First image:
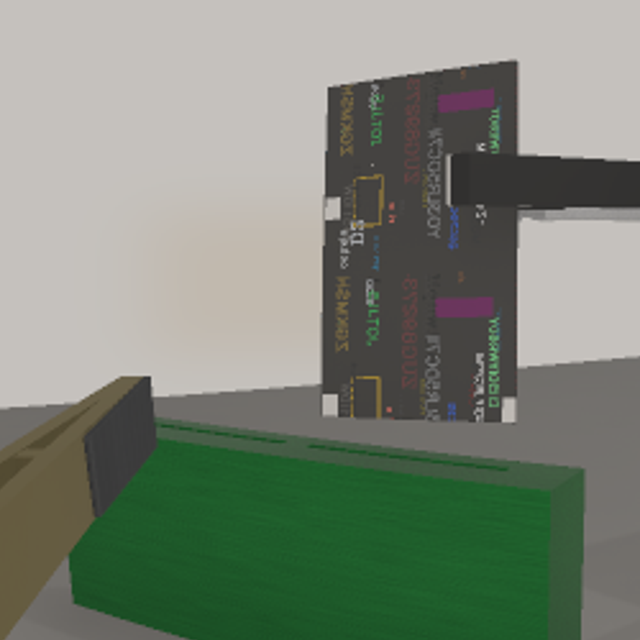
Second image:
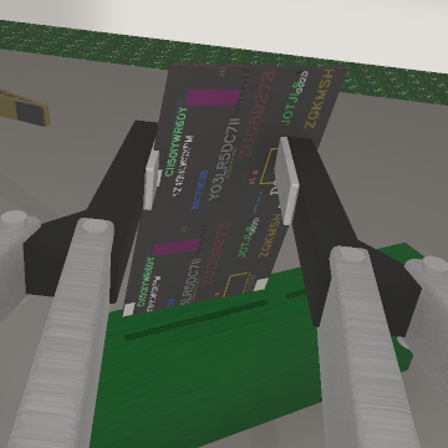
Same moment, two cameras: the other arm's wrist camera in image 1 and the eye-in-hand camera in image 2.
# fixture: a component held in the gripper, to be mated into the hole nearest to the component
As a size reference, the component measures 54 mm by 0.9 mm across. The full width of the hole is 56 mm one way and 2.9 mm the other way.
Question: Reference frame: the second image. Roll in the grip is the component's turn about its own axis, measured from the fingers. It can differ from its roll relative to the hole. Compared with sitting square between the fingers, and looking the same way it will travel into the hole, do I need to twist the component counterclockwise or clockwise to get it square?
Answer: clockwise
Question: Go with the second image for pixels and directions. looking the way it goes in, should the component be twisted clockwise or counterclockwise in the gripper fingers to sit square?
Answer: clockwise
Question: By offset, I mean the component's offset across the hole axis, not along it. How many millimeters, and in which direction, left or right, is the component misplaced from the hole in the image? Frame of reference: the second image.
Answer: 1.6 mm, left
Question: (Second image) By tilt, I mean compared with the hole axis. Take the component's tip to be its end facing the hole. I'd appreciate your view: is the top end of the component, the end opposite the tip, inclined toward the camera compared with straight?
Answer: Yes
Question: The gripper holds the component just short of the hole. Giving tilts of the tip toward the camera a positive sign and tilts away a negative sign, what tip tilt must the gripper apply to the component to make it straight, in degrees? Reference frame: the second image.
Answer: +5°
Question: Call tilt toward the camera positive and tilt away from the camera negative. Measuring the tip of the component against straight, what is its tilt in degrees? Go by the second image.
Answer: -5°
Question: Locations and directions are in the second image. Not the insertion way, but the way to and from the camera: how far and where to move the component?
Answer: 2.4 mm farther from the camera
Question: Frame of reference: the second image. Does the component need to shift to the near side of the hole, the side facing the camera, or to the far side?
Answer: far
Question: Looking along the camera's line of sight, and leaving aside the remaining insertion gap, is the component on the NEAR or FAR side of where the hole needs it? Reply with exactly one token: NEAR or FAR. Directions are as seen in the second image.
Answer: NEAR
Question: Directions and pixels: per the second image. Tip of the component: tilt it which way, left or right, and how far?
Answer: 7° to the right
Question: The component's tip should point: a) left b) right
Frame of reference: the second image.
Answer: b
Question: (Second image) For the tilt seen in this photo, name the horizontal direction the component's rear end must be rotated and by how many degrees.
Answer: Left, 7°
